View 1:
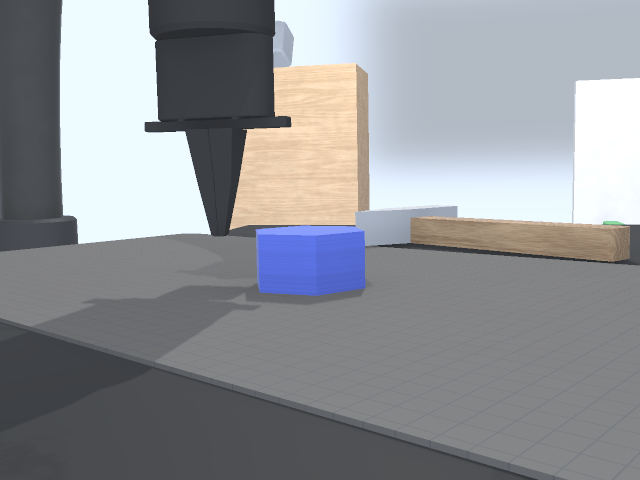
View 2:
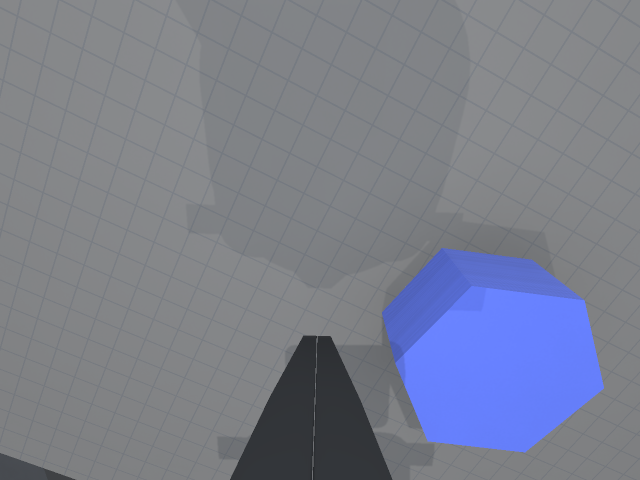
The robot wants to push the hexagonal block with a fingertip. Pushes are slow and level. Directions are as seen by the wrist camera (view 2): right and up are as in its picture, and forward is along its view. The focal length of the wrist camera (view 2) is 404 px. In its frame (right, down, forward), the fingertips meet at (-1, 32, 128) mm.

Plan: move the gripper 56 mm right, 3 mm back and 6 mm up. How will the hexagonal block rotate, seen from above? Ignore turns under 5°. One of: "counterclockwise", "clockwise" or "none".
clockwise

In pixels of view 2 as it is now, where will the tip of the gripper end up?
(497, 326)

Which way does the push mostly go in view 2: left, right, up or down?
right
